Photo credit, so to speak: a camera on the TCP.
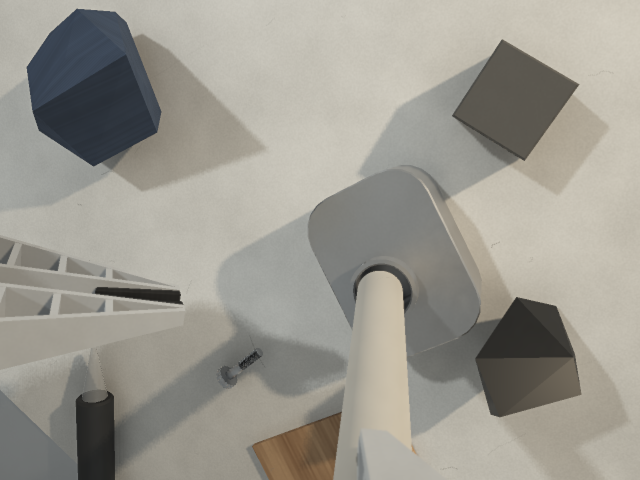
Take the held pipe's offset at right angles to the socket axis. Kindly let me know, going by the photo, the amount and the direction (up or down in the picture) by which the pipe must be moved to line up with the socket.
Down, 1 mm

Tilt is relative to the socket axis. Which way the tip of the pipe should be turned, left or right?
It should be turned to the right.

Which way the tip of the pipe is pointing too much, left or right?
It points too much to the left.

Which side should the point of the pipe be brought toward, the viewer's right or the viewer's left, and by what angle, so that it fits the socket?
The viewer's right, 10°

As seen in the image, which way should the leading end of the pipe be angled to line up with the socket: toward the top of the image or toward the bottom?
bottom
